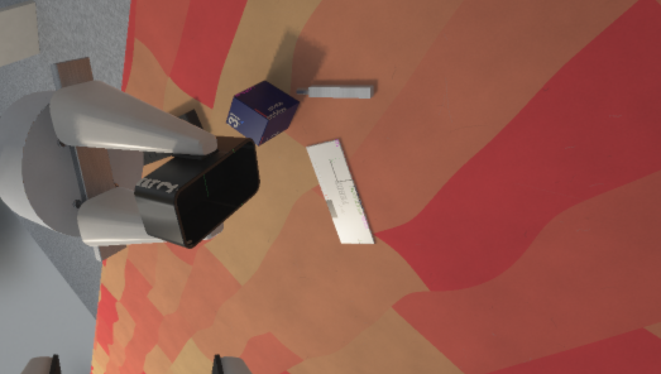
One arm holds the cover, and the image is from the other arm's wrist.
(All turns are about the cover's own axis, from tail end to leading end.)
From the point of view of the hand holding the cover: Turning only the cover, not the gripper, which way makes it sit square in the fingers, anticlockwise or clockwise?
Anticlockwise
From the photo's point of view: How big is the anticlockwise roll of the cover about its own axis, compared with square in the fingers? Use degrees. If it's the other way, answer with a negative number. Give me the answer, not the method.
8
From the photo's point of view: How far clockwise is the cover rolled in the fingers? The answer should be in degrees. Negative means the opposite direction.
-8
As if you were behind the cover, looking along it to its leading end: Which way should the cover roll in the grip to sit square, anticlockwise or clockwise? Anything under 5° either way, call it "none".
Anticlockwise
